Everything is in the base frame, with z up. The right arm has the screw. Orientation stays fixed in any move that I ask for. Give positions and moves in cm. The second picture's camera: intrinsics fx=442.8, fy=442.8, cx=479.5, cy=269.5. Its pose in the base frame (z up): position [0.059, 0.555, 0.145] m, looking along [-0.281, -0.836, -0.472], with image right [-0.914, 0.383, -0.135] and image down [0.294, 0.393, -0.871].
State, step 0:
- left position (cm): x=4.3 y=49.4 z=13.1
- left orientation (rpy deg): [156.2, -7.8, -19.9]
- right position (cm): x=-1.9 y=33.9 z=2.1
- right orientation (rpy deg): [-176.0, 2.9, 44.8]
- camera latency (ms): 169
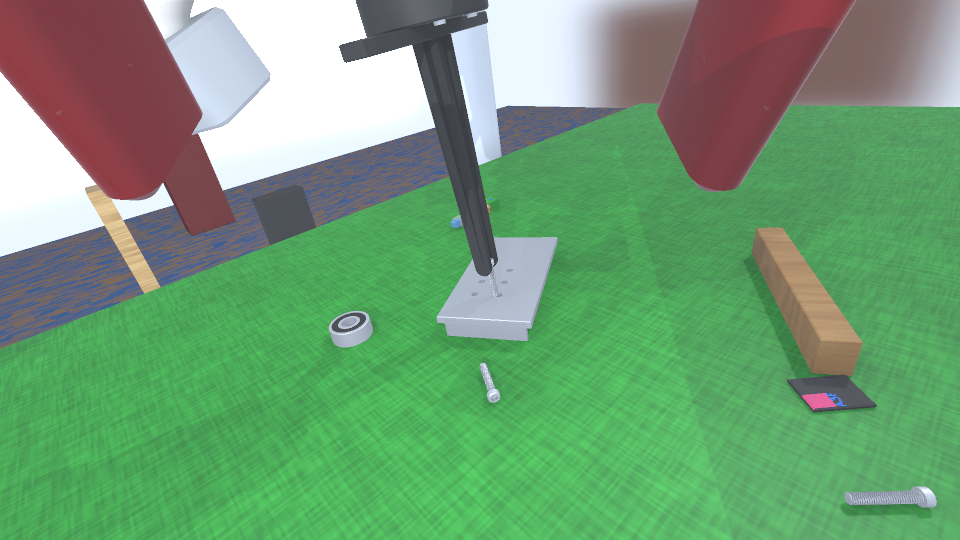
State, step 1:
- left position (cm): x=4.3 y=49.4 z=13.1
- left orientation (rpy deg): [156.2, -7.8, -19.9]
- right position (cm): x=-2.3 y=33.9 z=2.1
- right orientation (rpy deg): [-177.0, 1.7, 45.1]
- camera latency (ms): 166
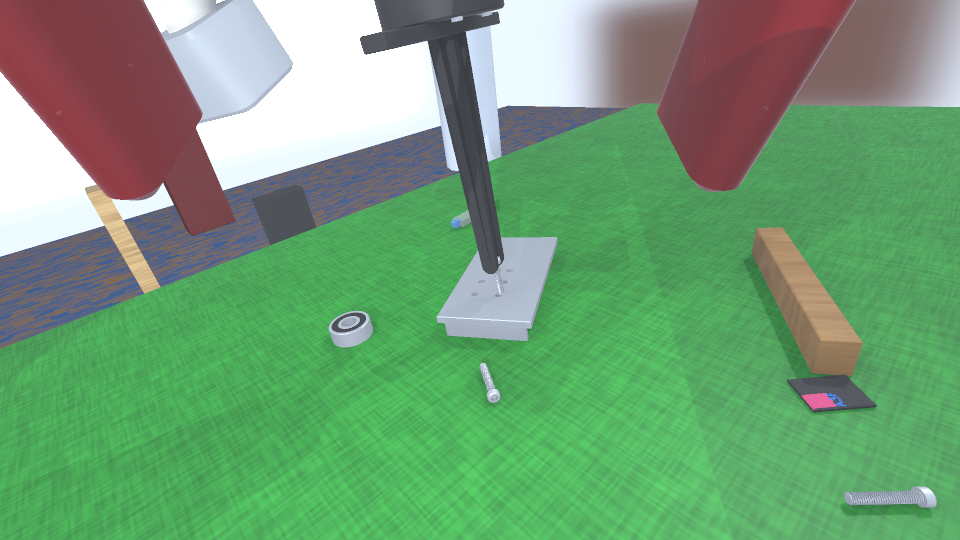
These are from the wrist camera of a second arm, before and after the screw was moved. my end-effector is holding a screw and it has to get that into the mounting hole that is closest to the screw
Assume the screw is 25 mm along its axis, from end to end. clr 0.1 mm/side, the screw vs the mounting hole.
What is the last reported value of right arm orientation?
[-177.0, 1.7, 45.1]
